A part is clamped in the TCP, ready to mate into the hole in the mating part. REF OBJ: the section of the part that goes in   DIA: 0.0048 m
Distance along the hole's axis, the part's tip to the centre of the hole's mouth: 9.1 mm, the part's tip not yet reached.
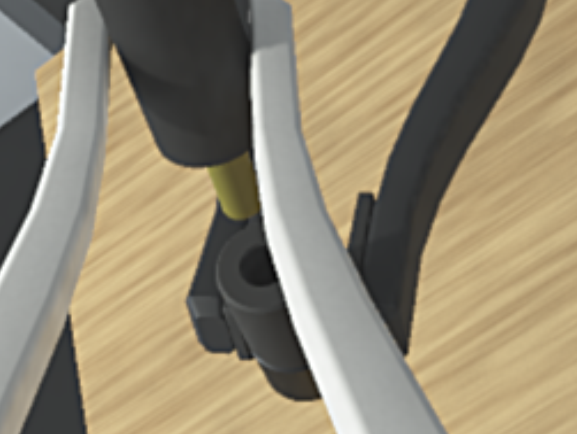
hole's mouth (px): (263, 264)
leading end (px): (243, 203)
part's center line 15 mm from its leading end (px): (207, 108)
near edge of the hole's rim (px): (272, 282)
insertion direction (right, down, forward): [0.28, 0.70, 0.66]
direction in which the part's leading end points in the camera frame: [0.28, 0.79, 0.54]
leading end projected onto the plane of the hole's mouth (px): (263, 246)
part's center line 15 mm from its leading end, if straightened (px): (207, 124)

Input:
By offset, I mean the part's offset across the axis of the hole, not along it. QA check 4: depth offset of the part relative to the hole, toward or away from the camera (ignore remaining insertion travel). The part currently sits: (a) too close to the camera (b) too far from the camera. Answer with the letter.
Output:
b

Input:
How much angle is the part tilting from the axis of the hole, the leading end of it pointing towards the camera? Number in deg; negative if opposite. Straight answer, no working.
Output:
8

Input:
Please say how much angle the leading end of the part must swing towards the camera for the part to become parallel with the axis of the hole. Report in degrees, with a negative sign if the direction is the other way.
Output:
-8
